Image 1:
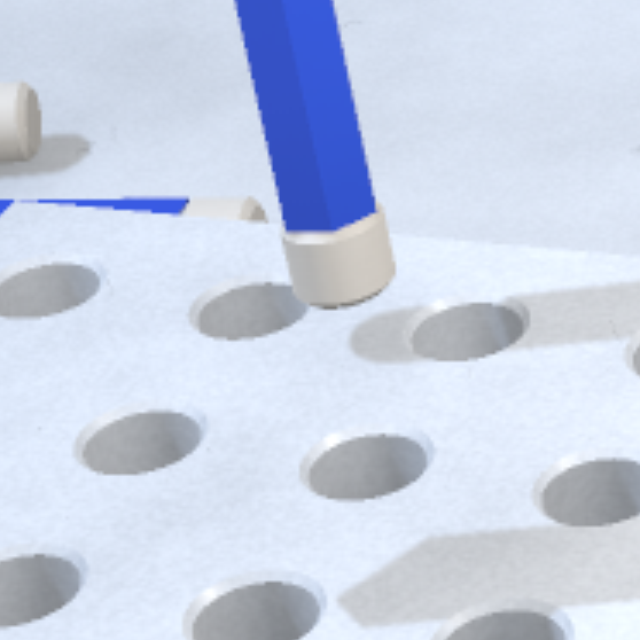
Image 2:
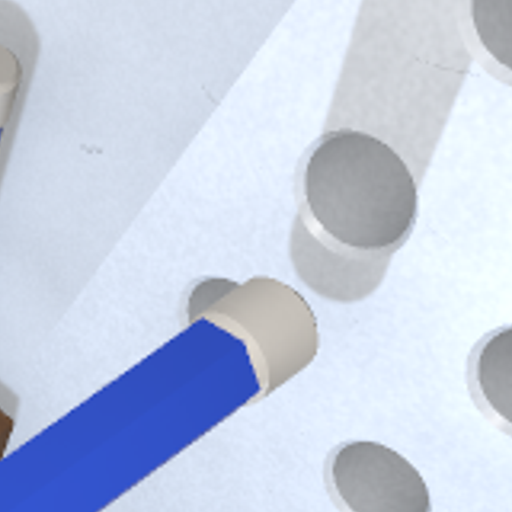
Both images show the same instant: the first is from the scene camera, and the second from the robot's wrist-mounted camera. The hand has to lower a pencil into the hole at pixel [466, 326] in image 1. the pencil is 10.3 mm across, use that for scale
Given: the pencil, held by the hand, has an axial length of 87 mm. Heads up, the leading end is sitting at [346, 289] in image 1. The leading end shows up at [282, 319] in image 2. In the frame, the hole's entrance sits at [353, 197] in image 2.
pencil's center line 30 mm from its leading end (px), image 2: [55, 483]
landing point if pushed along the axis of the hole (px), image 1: [354, 338]
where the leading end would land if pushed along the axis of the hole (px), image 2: [318, 289]
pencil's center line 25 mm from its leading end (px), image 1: [297, 61]
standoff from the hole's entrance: 5.8 mm
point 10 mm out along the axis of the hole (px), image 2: [285, 250]
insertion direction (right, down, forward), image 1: [0.05, 0.91, 0.41]

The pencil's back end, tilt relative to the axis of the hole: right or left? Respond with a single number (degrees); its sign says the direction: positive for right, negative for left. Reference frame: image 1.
-3

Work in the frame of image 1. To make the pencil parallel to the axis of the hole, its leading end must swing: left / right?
left
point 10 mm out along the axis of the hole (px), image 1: [454, 241]

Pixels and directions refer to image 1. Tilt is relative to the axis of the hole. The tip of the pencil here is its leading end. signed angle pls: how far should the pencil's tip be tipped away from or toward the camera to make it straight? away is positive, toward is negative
+5°

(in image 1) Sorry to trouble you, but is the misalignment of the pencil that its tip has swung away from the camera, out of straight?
No

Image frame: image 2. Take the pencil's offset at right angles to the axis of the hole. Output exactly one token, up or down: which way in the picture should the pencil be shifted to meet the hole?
up

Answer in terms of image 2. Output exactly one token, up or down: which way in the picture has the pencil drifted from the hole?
down
